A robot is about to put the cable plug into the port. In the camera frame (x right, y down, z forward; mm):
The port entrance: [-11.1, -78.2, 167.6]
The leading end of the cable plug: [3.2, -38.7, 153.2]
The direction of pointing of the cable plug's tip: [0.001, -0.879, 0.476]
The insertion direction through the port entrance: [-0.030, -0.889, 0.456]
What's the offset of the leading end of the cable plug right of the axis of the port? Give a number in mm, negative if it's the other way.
13
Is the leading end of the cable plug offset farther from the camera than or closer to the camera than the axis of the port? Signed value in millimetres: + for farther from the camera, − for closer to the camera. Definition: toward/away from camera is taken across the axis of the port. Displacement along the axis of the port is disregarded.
5
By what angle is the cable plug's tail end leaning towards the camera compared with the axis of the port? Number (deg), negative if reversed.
1
